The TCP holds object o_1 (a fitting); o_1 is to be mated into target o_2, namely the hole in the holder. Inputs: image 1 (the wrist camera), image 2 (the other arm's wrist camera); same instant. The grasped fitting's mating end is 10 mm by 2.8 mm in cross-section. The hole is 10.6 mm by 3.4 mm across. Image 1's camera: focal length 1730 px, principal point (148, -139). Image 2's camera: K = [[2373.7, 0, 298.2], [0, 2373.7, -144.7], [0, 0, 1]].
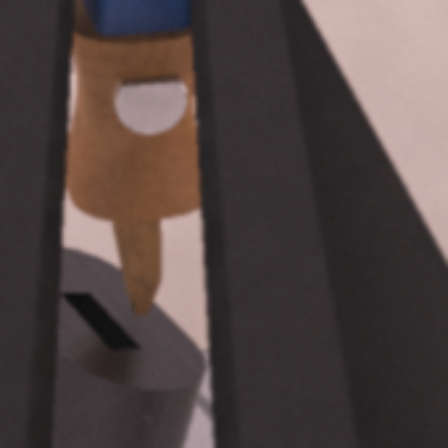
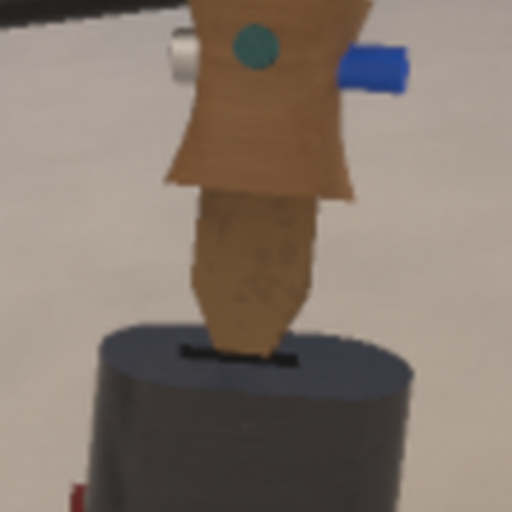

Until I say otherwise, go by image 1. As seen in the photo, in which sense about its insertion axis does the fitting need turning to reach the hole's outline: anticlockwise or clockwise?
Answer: anticlockwise

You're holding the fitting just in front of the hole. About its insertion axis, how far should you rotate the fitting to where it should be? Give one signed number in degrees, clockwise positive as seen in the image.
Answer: -18°

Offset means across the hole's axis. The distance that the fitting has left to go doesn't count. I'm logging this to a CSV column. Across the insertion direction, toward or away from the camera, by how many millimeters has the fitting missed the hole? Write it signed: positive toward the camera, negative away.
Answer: -2

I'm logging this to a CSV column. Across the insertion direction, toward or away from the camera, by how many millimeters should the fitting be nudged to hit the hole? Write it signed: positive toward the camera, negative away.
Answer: 2

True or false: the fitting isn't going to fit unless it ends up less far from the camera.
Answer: True

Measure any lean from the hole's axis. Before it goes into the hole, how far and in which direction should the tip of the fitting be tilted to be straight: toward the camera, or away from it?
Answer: 9° toward the camera

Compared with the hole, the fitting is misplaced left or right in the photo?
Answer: Right

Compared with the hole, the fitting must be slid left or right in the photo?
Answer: Left

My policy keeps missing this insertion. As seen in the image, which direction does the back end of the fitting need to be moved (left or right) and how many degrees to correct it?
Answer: Right, 14 degrees

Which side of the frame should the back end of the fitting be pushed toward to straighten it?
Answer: Right
